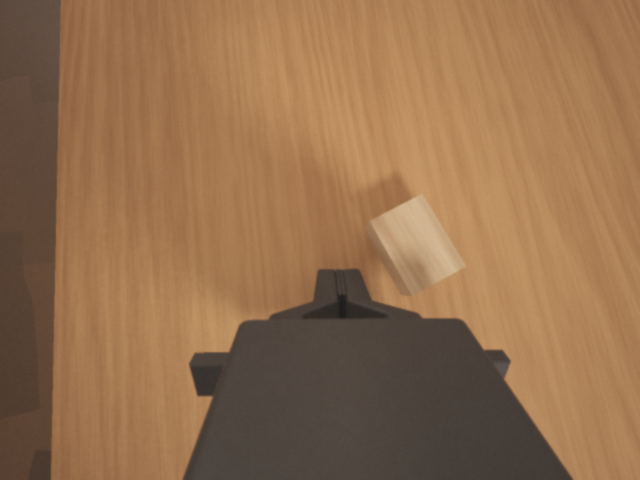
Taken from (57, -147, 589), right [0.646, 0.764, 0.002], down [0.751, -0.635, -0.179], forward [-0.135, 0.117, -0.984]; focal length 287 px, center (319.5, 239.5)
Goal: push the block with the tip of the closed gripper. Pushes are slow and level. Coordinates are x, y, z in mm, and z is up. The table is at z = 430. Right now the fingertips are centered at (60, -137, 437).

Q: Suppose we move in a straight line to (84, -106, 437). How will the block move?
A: It slides, and turns counterclockwise by about 40° (seen from above).

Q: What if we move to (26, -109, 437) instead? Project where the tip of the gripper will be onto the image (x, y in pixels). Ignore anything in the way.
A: (335, 204)

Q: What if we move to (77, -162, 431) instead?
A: (321, 341)

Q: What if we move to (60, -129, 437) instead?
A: (349, 275)
